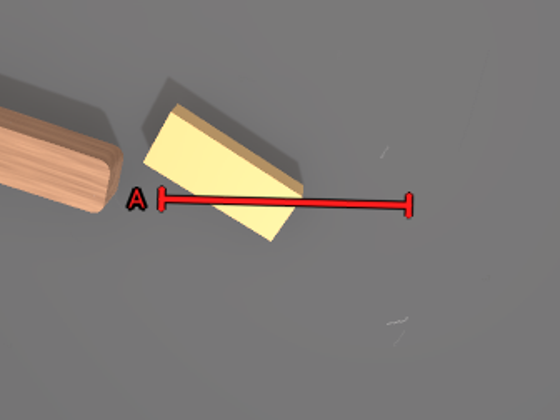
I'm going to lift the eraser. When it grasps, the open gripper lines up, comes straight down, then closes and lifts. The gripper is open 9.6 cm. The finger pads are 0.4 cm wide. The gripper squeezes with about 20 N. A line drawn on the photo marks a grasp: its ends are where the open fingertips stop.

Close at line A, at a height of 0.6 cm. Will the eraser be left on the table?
Yes
